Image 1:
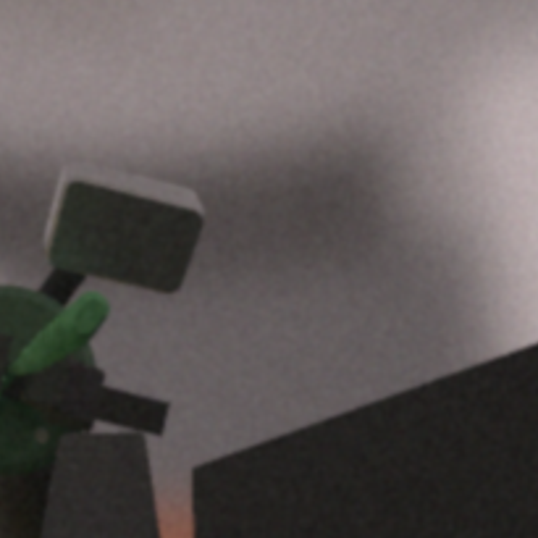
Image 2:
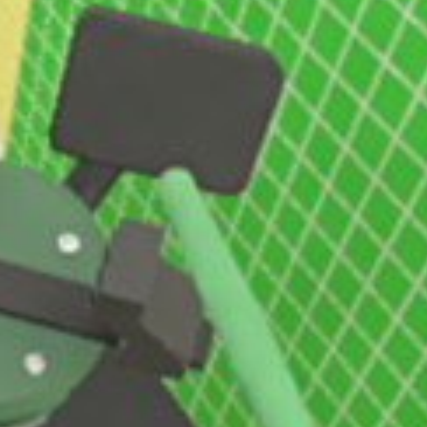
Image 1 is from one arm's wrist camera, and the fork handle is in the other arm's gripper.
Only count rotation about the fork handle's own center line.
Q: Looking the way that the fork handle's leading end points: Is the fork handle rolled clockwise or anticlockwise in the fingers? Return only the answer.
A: anticlockwise
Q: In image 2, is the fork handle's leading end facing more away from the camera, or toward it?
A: away
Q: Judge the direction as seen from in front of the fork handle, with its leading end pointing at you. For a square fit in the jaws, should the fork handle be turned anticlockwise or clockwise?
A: anticlockwise
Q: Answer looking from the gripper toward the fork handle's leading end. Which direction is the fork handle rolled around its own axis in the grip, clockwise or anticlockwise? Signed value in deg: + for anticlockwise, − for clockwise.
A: 23
